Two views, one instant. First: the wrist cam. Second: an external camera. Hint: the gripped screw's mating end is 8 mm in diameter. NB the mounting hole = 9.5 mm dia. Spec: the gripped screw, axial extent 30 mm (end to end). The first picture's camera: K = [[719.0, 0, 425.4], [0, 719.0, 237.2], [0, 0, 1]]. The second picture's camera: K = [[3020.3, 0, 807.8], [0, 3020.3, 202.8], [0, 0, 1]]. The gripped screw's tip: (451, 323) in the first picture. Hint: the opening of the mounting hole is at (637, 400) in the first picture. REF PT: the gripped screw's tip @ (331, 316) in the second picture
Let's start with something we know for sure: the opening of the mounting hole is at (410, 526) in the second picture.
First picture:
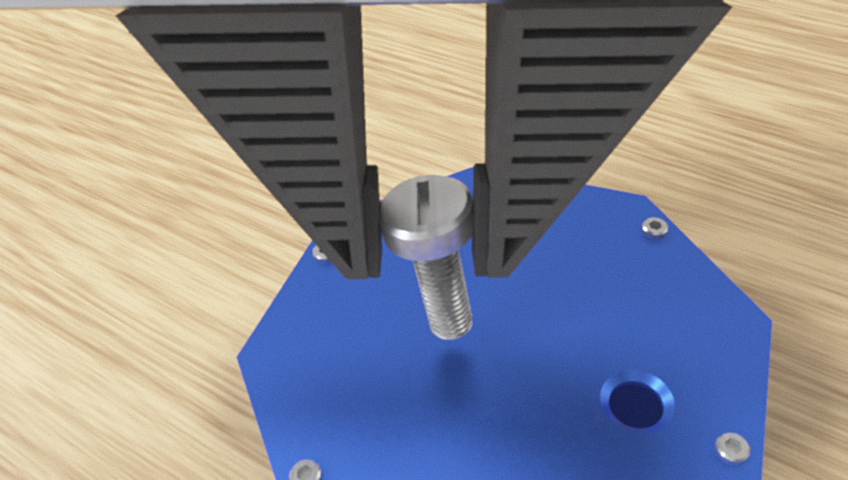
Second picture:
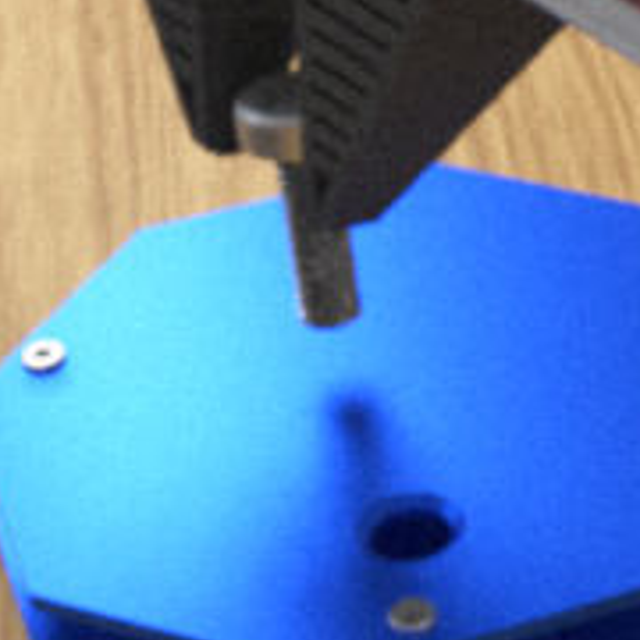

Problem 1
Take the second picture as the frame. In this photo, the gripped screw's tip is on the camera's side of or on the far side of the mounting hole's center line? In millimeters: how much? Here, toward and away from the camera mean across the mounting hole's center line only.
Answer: 34.2 mm to the far side

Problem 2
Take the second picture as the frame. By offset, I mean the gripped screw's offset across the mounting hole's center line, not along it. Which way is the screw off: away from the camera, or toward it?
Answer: away
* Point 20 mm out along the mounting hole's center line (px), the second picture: (392, 385)
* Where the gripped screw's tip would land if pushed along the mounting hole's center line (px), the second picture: (337, 360)
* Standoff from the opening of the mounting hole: 6.7 mm
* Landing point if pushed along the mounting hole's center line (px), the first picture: (453, 344)

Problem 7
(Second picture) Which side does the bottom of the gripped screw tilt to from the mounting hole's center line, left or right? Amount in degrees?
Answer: 0.7 degrees right

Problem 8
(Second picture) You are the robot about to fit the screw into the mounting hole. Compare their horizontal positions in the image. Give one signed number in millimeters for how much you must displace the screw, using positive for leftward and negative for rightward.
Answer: -5.9 mm

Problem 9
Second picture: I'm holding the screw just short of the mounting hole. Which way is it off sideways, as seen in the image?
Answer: Left.
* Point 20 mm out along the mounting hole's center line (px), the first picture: (655, 333)

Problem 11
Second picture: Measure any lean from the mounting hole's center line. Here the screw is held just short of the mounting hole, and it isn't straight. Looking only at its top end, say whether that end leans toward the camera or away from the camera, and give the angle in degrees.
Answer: Away from the camera, 6.4°

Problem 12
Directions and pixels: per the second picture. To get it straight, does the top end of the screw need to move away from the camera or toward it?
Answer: Toward

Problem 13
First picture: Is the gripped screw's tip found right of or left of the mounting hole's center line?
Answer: Left

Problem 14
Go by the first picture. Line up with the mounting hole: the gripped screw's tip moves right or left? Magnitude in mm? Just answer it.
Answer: 33.9 mm right

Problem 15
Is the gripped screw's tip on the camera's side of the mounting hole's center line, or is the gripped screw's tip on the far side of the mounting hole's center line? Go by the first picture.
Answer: Far side

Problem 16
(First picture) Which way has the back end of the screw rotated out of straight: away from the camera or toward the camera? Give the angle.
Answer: Away from the camera, 1.8°
